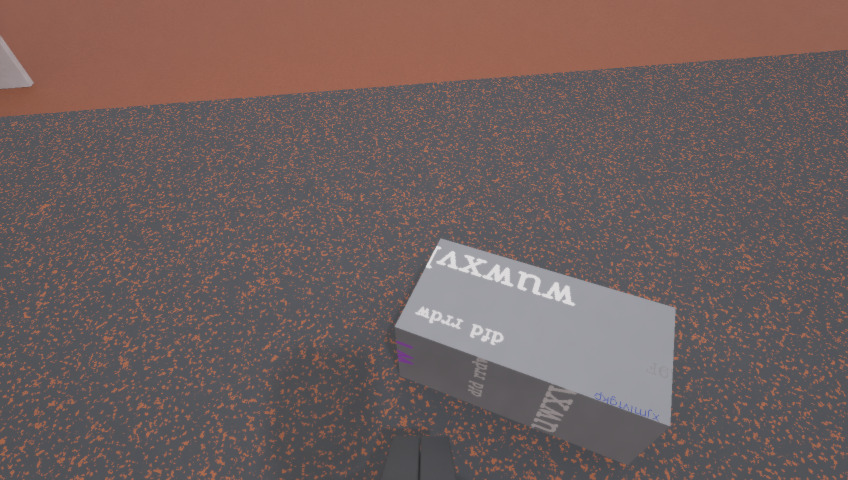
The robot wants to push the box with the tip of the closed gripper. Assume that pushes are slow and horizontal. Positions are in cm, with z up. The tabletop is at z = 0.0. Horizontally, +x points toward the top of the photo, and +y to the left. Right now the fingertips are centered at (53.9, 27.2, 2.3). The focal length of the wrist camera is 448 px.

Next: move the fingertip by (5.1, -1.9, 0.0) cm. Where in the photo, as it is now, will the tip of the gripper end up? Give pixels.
(474, 305)

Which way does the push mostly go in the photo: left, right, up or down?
up

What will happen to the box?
It slides, and turns clockwise by about 35° (seen from above).

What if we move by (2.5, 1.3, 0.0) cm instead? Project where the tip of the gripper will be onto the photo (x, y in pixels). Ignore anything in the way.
(379, 373)

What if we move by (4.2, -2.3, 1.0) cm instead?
(490, 311)

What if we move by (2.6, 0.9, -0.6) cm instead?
(393, 378)

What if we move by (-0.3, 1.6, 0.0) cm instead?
(363, 469)

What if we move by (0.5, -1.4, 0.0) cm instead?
(467, 436)
